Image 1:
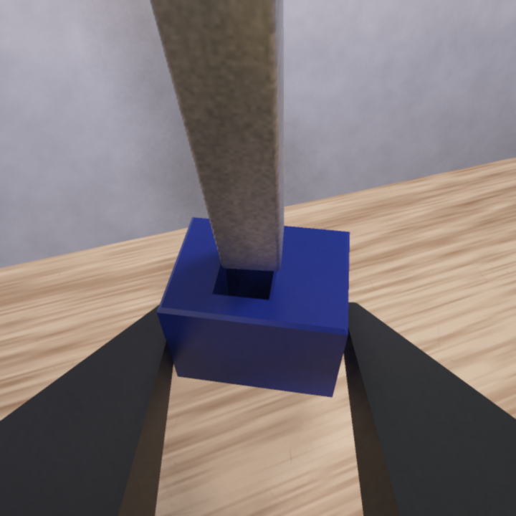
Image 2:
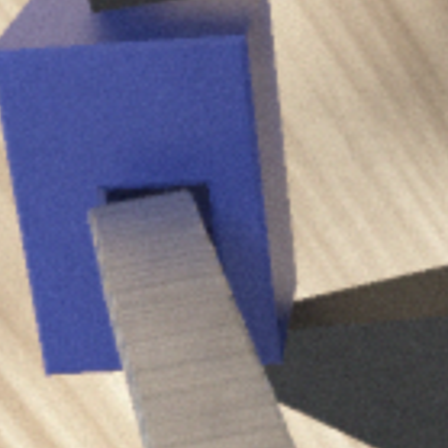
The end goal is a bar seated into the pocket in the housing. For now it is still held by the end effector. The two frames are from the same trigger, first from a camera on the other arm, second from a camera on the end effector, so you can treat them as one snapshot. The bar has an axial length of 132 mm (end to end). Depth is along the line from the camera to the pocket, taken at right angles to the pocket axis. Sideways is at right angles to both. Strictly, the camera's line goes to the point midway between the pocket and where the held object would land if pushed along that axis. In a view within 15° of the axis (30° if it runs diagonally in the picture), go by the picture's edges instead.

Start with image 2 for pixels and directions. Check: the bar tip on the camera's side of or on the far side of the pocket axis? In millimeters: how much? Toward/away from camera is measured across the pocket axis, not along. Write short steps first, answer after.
Image 2: leading end at [148, 249], pocket at [162, 240]
Image 1: leading end at [253, 243], pocket at [245, 272]
Let g be the gap along the axis, d the offset away from image 2's camera, and s the offset to the right in image 2
s ≈ -0.9 mm
In image 2 it looks 1.3 mm out along the axis: 0.35 g + 0.94 d + 0.01 s = 1.3
In image 1 it looks 4.9 mm out along the axis: 0.65 g + 0.5 d - 0.58 s = 4.9
Solving: g = 7.9 mm, d = -1.6 mm
=> 1.6 mm to the camera's side

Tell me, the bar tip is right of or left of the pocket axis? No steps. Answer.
Left

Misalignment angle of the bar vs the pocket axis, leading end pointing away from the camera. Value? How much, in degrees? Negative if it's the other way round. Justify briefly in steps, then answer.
Leading end at [148, 249]
30 mm back along its center line: [185, 362]
If it were straight, that would be at [100, 370]
The difference has a component of 36.2 px towards the camera
At about 11.02 px/mm, that's 36.2 / 11.02 = 3.3 mm
Its tail end leans asin(3.3 / 30) = 6° that way, so its leading end points away from the camera
=> 6

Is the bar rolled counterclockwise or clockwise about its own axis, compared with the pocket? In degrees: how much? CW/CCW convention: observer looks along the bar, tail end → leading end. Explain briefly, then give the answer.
Across its leading end, its midline runs from [96, 259] to [199, 240]
Matched to the pocket, that would run from [96, 256] to [200, 242]
So it's rolled about 3° counterclockwise
=> 3 degrees counterclockwise

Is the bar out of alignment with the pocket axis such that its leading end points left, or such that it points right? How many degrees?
12 degrees left

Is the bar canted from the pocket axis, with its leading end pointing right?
No
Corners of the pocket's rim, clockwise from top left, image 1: [223, 249], [276, 255], [269, 297], [211, 291]
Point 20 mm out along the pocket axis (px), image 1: [239, 187]
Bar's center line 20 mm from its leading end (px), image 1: [244, 166]
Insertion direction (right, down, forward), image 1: [0.02, 0.67, 0.74]
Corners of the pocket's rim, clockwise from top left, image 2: [103, 192], [207, 186], [219, 287], [118, 292]
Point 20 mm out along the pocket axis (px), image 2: [134, 312]
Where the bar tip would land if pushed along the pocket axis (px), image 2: [159, 223]
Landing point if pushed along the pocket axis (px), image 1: [254, 273]
